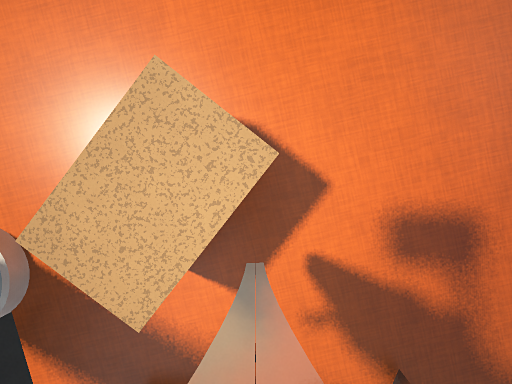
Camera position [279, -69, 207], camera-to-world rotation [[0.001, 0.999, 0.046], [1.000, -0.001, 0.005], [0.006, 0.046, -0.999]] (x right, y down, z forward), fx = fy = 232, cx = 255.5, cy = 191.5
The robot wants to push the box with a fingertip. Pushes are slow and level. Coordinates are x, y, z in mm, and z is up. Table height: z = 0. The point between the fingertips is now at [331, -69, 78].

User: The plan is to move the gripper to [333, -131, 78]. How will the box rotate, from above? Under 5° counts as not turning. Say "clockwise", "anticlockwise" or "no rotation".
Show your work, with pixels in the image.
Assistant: The push goes from [255, 273] to [145, 277].
In the image, it goes mostly left.
The center of mass is at [175, 193]. Projected to the push's height, it's at [154, 196].
The push's line passes below the center of mass.
Pushing left, below the center of mass, turns it clockwise.
Answer: clockwise
